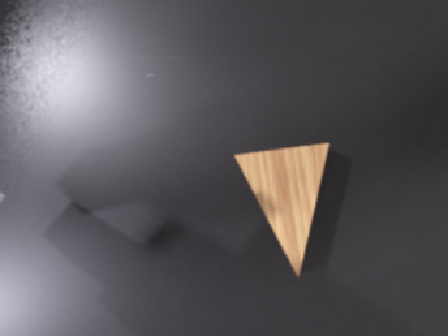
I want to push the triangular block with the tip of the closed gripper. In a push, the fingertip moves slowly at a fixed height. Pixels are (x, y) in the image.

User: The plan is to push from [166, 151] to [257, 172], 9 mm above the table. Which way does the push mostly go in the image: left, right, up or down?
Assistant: right

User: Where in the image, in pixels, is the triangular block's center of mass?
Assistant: [288, 192]

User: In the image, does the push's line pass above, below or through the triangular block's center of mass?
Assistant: Above it

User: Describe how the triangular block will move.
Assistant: It slides, and turns clockwise by about 35° (seen from above).
